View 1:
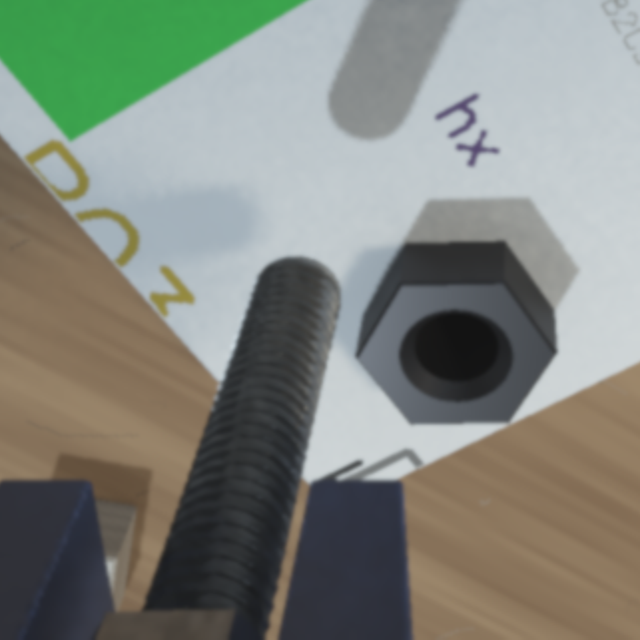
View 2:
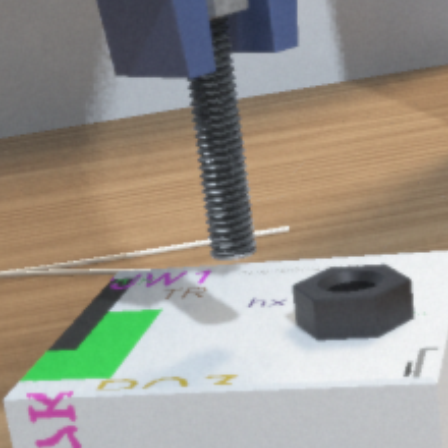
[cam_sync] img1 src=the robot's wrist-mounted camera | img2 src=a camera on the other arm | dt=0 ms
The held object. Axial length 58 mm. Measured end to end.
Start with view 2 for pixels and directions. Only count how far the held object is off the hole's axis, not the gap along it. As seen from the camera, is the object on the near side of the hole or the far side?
near
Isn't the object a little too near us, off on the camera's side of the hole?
Yes
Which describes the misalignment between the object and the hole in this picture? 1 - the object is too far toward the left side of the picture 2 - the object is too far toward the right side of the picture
1
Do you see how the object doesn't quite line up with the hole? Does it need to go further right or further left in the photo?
It needs to go further right.
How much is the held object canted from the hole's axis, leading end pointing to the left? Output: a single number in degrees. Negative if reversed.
0
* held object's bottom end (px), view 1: (298, 291)
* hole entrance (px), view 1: (456, 356)
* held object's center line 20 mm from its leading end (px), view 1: (263, 415)
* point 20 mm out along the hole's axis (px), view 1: (448, 475)
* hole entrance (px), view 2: (350, 281)
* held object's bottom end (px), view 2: (234, 253)
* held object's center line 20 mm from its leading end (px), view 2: (221, 158)
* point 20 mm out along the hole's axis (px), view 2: (341, 187)
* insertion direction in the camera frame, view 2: [0.13, 0.91, 0.39]
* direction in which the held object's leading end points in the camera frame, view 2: [0.13, 0.91, 0.39]
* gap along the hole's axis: 9 mm
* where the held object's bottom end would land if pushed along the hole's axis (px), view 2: (239, 296)
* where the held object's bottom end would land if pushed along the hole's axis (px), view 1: (311, 244)
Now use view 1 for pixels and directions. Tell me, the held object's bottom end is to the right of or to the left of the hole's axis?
left
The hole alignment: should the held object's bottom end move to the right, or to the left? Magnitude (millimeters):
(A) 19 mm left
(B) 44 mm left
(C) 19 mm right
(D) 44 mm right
C
